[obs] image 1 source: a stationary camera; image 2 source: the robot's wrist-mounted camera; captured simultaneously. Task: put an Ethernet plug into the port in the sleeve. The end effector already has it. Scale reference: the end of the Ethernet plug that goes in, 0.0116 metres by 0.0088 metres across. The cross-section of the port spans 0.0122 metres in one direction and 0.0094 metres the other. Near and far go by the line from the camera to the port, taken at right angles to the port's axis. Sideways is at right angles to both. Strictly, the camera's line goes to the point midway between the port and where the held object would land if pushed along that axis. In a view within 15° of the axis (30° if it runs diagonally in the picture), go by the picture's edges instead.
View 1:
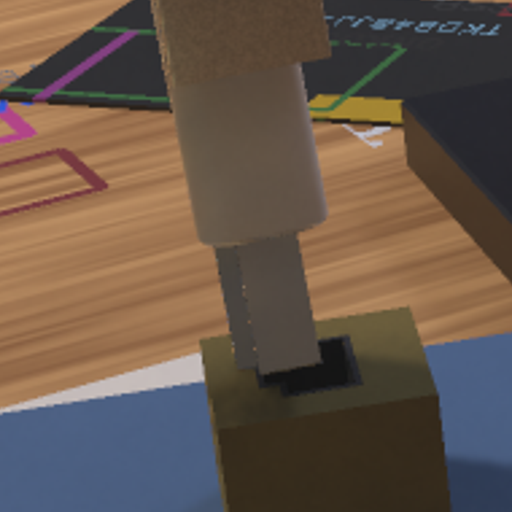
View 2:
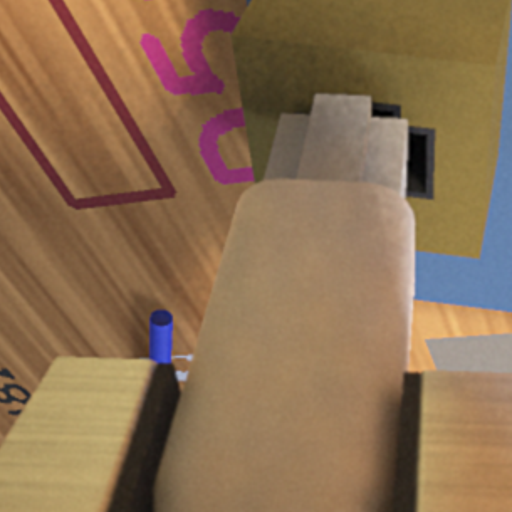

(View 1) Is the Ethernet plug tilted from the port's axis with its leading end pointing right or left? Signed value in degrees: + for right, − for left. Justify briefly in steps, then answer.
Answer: Leading end at (287, 354)
30 mm back along its center line: (236, 90)
If it were straight, that would be at (254, 97)
The difference has a component of 16.9 px left
At about 9.54 px/mm, that's 16.9 / 9.54 = 1.8 mm
Its tail end leans asin(1.8 / 30) = 3° that way, so its leading end points right
Answer: 3
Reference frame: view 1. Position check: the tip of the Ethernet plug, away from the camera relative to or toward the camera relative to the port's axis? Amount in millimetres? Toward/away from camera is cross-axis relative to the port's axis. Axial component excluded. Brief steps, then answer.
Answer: View 1: leading end at (287, 354), port at (316, 365)
View 2: leading end at (346, 145), port at (366, 157)
Let g be the gap along the axis, d the offset away from view 1's camera, and s the offset to the right in view 1
s ≈ -3.0 mm
In view 1 it looks 1.6 mm out along the axis: 0.91 g + 0.41 d = 1.6
In view 2 it looks -2.2 mm across the axis (right is positive): 0.97 d + 0.24 s = -2.2
Solving: g = 2.4 mm, d = -1.5 mm
Answer: 1.5 mm toward
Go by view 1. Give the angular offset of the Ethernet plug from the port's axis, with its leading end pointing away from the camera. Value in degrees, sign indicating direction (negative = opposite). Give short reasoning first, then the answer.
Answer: If it were straight, the Ethernet plug would be seen about 66° from end-on
It's seen about 73° from end-on
Its tail end leans 73 - 66 = 7° away from the camera, so its leading end points toward the camera
Answer: -7
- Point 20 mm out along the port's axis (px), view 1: (295, 197)
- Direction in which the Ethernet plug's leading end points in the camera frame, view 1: [0.14, 0.96, 0.23]
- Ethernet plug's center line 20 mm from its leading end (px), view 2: (322, 285)
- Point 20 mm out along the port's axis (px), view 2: (318, 299)
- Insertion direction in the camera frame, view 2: [0.13, -0.74, 0.66]
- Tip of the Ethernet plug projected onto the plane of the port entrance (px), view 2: (351, 130)
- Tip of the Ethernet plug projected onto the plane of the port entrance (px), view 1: (289, 375)
